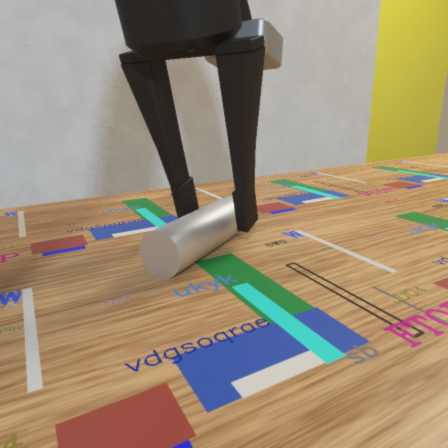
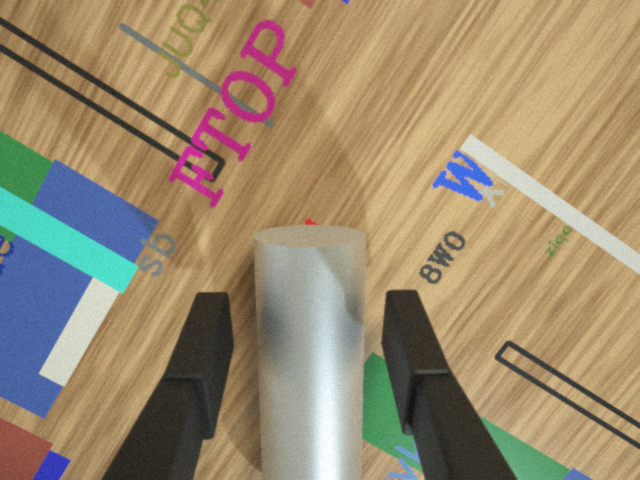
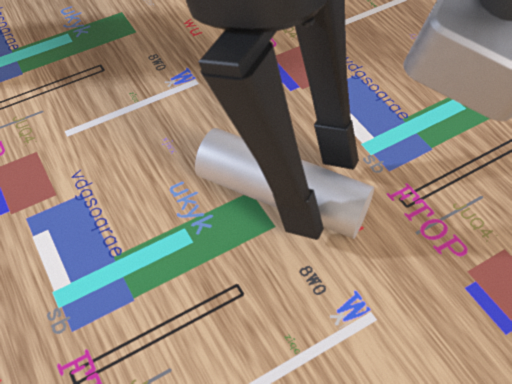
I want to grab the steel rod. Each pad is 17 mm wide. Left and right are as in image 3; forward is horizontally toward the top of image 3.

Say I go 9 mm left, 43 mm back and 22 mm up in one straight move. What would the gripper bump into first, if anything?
The steel rod
